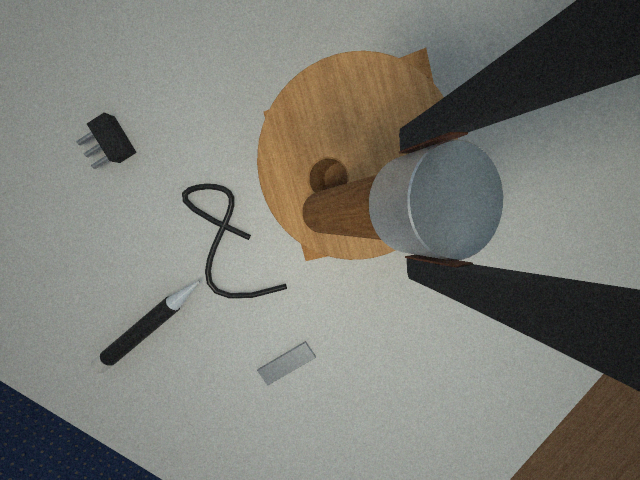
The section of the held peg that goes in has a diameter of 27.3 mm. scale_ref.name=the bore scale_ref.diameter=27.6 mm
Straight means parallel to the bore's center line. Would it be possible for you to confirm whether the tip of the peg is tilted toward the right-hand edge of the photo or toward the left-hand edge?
It is tilted toward the left-hand edge.
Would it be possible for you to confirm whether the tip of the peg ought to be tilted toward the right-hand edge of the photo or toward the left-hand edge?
It ought to be tilted toward the right-hand edge.
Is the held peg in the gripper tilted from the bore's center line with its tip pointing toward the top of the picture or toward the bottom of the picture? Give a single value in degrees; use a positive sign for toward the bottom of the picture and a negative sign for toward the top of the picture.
+6.9
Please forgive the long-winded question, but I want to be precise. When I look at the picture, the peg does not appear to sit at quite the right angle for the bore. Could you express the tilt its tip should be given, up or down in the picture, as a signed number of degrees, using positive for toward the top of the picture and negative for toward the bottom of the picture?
+6.9°
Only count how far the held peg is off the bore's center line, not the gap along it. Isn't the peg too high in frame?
No
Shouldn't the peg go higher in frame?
Yes
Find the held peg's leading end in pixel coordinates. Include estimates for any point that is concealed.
(322, 212)
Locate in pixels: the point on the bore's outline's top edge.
(327, 158)
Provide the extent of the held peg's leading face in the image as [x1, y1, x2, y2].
[302, 191, 341, 232]
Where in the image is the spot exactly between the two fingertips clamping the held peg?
(409, 204)
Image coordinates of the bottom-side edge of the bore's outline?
(327, 198)
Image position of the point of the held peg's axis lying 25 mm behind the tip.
(336, 211)
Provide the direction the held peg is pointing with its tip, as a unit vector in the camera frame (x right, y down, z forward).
[-0.33, -0.06, 0.94]
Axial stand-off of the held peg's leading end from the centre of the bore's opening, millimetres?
Can't tell exactly when looking along the axis: roughly 14 to 36 mm. A look from the side would settle it.
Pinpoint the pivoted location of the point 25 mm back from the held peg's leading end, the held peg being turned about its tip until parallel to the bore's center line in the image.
(311, 216)
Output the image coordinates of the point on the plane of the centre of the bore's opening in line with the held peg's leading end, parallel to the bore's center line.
(327, 210)
